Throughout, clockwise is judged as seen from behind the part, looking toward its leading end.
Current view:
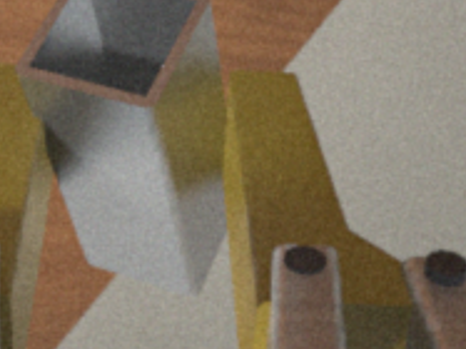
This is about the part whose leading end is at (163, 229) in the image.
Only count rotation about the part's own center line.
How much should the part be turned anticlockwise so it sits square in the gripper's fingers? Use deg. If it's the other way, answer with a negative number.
23
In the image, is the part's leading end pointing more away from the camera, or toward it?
away
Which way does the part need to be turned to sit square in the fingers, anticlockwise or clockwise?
anticlockwise
